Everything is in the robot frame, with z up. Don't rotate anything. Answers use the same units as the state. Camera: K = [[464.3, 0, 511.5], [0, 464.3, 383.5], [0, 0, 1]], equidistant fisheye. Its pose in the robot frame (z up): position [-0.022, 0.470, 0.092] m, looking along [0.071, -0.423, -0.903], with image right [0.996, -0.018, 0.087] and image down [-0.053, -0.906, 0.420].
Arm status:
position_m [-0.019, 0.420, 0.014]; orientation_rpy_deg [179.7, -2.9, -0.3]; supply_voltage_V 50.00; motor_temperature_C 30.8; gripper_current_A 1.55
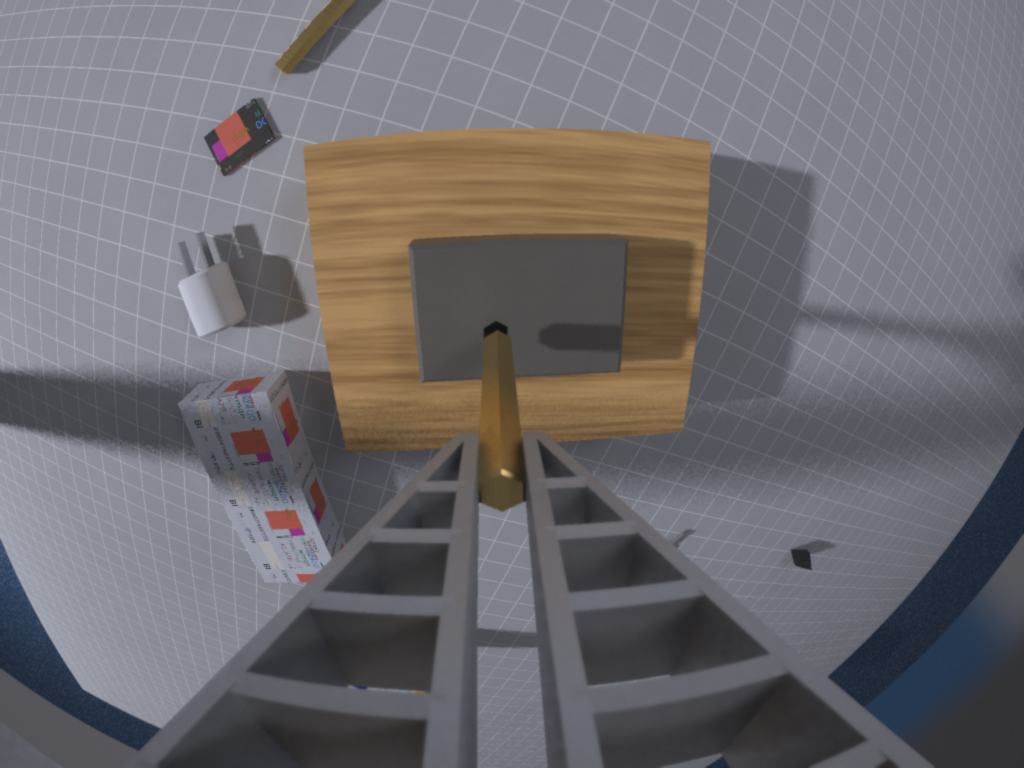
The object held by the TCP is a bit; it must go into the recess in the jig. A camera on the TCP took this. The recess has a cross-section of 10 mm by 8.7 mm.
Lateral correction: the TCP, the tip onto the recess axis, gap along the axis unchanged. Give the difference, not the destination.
[0.000, 0.000, 0.000]

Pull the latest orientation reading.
[179.7, -2.9, -0.3]
